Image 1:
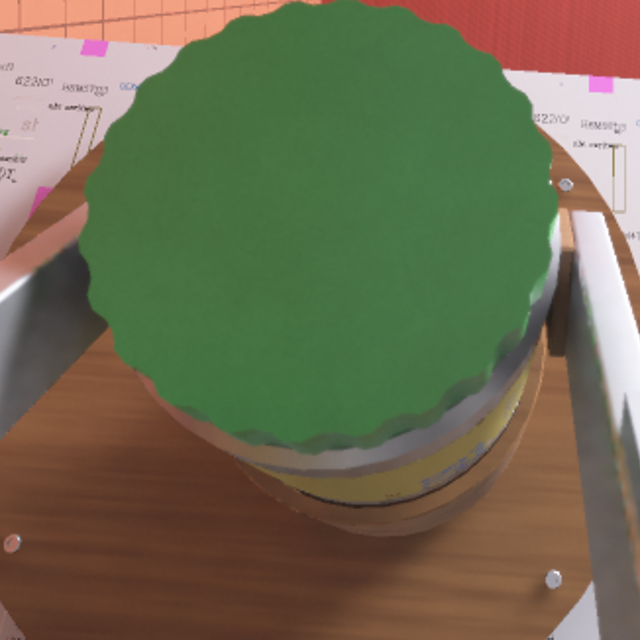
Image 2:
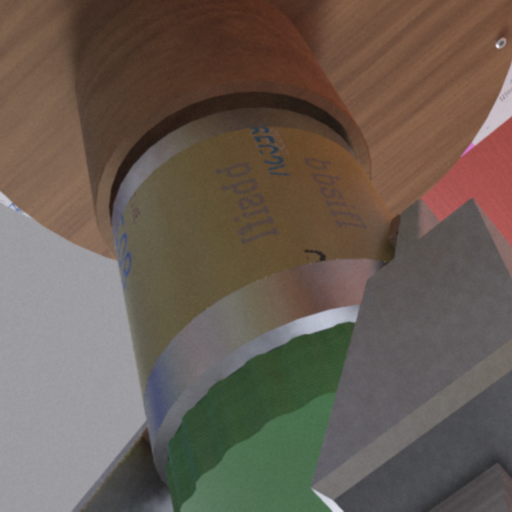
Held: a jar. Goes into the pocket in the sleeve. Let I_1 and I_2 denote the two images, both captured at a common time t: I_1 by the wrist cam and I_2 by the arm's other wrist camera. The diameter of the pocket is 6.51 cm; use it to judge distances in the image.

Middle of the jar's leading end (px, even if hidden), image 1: [376, 338]
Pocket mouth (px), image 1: [375, 339]
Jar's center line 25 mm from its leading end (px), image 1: [364, 305]
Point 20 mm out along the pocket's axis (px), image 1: [366, 315]
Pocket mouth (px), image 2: [244, 202]
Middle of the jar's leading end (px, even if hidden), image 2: [245, 211]
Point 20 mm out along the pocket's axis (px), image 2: [264, 253]
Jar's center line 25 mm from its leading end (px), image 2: [271, 278]
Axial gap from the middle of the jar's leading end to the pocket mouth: 3.5 mm
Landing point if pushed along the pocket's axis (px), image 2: [241, 202]
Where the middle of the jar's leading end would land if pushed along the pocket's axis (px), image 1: [378, 342]
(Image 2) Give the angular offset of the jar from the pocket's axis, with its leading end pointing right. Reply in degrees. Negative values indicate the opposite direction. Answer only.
0
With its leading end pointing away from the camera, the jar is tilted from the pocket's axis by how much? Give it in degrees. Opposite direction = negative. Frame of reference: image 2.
0
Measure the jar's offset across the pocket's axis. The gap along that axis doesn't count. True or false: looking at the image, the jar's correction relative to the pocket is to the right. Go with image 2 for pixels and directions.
True
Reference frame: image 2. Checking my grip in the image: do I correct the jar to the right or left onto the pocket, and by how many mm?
Right, 0.8 mm
